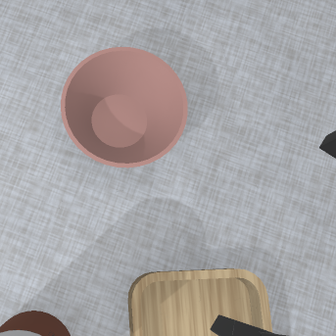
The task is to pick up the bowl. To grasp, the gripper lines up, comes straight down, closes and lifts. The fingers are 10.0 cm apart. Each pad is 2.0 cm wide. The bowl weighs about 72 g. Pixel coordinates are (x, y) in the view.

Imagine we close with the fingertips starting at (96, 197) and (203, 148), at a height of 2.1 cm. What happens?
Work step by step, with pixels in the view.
Way in: clear.
The fingers overlap it by 2.2 cm from their tips.
They only catch its edge, so the first finger pushes it aside.
Answer: A finger catches its edge, and pushes it aside.
